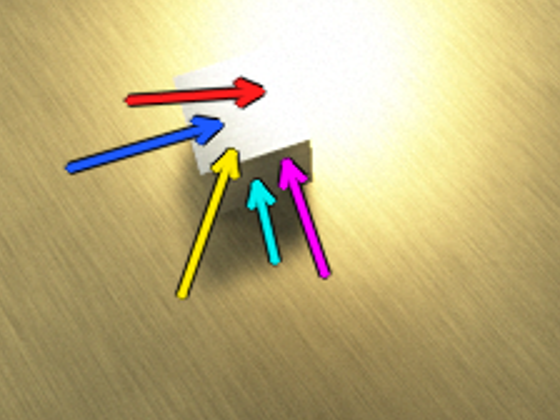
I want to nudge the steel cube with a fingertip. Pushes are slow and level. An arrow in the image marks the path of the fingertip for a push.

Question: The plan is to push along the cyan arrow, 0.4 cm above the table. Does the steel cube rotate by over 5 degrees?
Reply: No.
